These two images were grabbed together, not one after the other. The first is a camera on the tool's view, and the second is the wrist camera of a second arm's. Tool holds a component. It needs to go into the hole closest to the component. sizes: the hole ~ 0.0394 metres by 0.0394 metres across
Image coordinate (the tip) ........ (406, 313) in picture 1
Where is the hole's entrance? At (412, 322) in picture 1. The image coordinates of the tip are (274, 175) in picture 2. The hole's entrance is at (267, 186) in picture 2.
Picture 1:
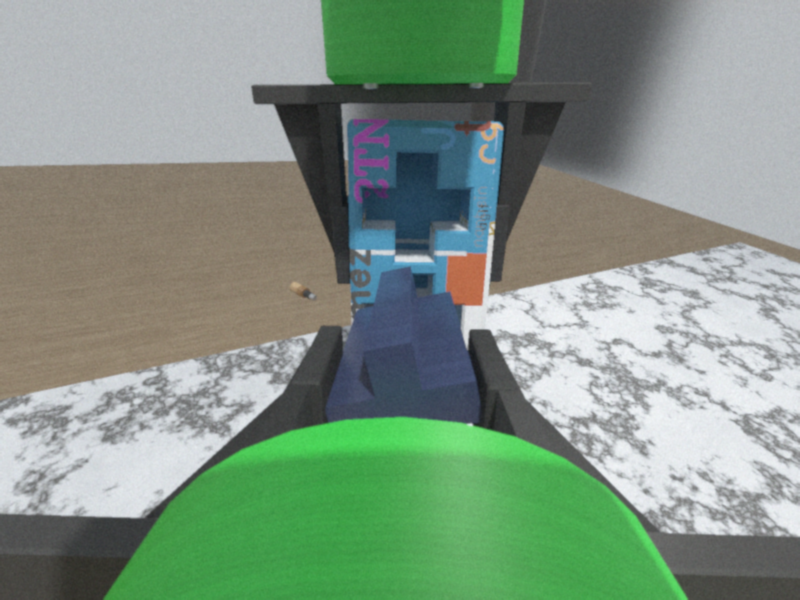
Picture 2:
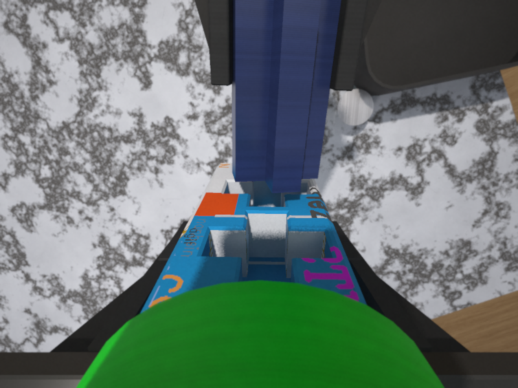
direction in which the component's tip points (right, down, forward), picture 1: [0.02, -0.33, 0.94]
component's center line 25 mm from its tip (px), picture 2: (278, 116)
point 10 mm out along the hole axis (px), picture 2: (267, 166)
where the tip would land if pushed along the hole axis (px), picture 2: (274, 192)
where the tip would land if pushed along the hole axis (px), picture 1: (405, 306)
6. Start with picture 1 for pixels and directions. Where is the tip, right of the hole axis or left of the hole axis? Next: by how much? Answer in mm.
2 mm left
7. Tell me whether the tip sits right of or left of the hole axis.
left
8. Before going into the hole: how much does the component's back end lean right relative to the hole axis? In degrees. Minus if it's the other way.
-2
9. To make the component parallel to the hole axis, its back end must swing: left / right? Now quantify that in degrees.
2° right
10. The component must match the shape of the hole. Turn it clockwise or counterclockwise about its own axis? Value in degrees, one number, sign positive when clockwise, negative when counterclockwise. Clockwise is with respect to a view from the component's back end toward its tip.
13
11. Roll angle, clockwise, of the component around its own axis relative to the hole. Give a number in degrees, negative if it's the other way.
-13
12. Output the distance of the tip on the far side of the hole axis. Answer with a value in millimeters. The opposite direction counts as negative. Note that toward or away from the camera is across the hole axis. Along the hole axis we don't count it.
-7
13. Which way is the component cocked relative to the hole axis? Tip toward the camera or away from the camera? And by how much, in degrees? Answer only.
0°
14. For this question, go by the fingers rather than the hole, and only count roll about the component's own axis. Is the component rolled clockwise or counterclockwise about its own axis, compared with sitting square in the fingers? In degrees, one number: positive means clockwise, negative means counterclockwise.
-13
